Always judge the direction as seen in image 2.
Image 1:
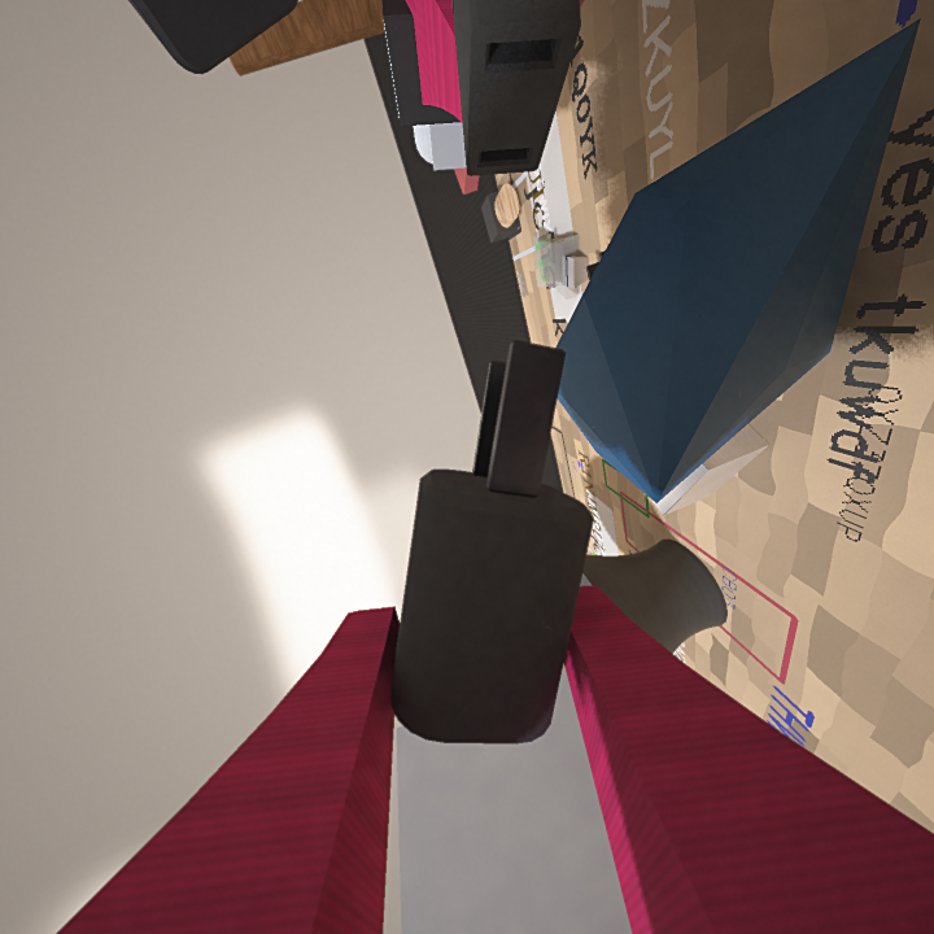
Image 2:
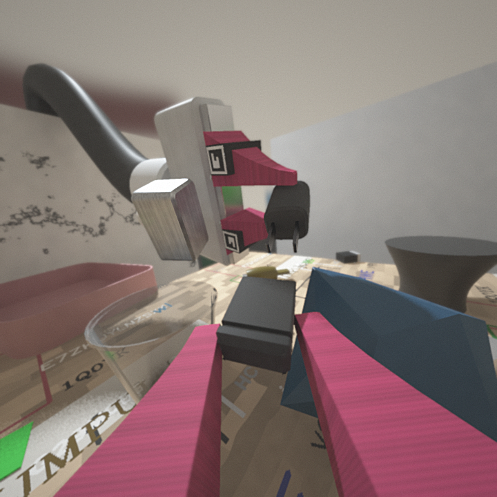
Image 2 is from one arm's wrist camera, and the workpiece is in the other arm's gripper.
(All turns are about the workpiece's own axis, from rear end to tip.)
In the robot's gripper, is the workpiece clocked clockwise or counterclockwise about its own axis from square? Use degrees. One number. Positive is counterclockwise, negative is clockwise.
+5.4

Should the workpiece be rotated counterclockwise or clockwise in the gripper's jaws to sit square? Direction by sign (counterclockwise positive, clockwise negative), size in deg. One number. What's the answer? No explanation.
-5.4
